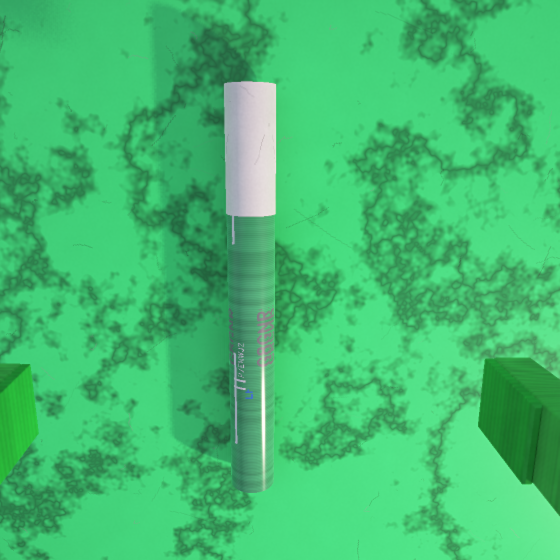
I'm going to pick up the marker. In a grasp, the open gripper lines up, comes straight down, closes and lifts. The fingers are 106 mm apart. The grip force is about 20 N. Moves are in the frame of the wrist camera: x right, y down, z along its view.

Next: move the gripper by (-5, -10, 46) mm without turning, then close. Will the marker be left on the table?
Yes.
